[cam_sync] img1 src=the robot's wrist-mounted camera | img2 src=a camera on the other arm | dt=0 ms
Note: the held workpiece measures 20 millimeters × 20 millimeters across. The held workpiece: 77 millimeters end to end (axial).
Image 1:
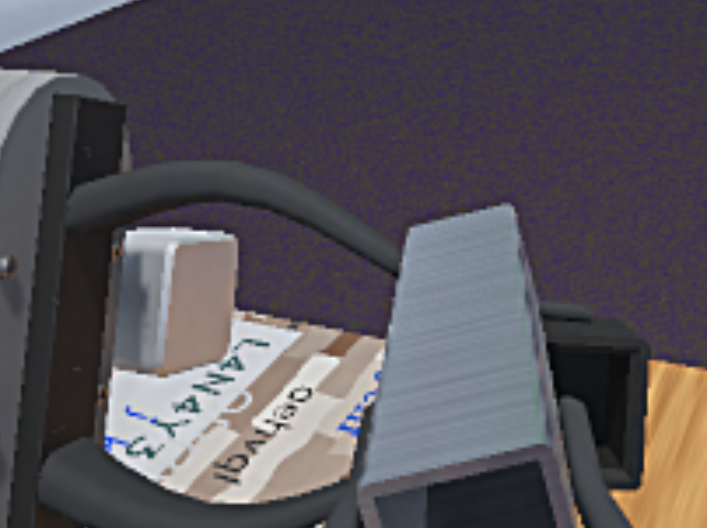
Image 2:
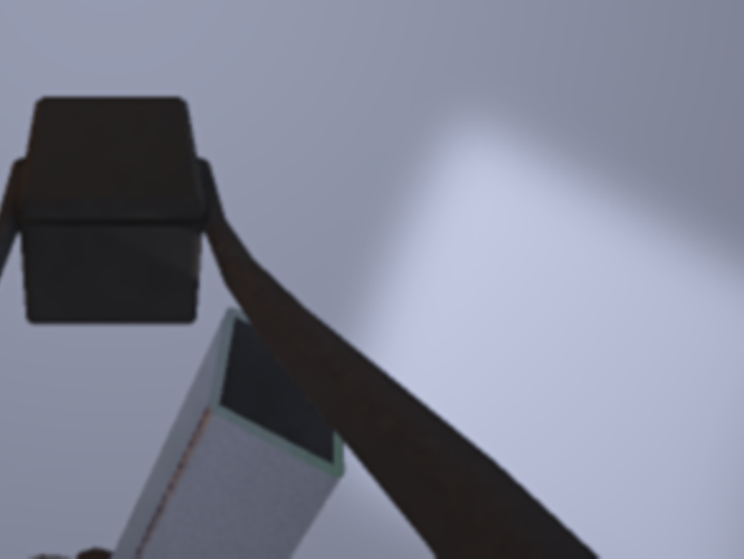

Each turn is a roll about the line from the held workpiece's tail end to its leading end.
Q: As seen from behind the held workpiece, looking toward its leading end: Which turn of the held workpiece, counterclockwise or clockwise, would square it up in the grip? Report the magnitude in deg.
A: 13° clockwise

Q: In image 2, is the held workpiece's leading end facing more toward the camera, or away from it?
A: toward

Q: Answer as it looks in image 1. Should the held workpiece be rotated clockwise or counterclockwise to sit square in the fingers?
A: clockwise

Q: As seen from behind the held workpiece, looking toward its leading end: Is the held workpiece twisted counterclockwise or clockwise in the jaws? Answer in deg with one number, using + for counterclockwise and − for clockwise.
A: 13
